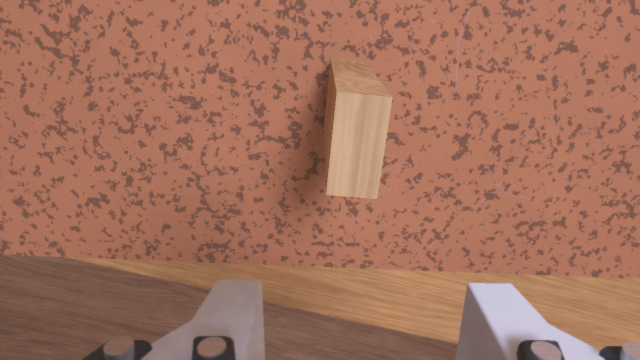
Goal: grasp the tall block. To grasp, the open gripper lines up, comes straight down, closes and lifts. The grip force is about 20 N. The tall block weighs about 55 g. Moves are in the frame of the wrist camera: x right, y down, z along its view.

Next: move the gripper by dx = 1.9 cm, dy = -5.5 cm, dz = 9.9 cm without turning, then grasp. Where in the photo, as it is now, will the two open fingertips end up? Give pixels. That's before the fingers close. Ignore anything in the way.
(334, 128) and (433, 129)

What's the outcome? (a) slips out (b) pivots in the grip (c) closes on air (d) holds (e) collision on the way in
e
